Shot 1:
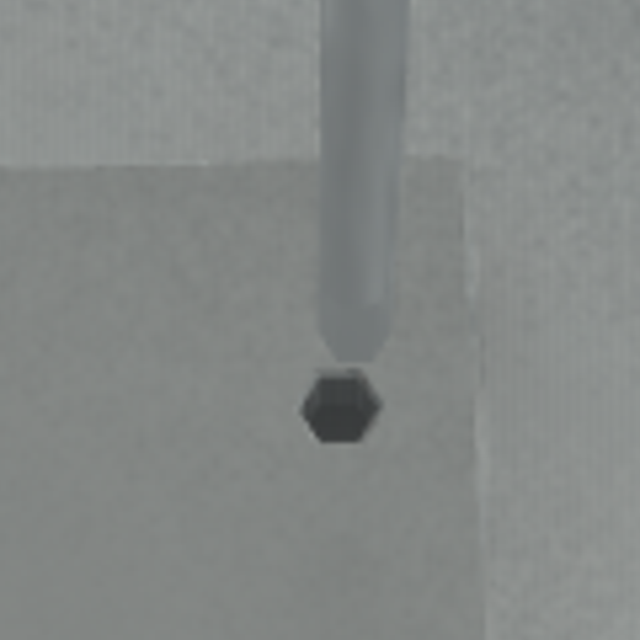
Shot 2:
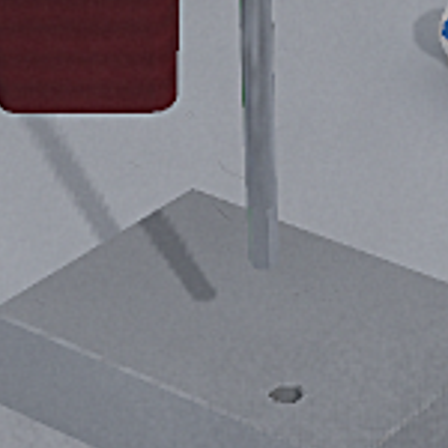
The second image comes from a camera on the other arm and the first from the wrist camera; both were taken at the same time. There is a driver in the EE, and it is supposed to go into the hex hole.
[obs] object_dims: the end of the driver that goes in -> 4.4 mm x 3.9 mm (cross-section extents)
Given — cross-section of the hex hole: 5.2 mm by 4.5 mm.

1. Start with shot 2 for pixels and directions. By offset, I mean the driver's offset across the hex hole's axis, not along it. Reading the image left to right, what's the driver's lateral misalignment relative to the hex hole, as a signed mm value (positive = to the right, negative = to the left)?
-3 mm
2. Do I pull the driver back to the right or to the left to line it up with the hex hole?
right
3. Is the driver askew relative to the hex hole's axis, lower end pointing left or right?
Right
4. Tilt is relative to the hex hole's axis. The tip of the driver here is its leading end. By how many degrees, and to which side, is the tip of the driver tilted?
1.5° to the right
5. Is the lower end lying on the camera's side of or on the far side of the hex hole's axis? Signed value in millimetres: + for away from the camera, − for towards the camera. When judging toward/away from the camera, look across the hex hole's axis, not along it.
1
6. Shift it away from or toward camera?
Toward
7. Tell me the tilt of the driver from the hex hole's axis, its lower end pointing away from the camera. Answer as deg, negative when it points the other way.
-1.1
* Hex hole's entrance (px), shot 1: (338, 407)
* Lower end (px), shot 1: (354, 332)
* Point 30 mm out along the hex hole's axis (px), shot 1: (341, 220)
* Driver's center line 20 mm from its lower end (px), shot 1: (358, 204)
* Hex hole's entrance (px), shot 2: (285, 392)
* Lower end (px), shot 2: (264, 264)
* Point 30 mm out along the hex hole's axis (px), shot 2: (286, 215)
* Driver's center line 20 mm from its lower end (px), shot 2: (259, 138)
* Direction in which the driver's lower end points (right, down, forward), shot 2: [0.03, 0.86, 0.51]
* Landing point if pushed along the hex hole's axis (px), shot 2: (264, 387)
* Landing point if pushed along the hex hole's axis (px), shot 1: (351, 457)
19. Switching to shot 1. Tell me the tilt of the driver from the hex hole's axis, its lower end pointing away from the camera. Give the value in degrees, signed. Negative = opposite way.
1.9
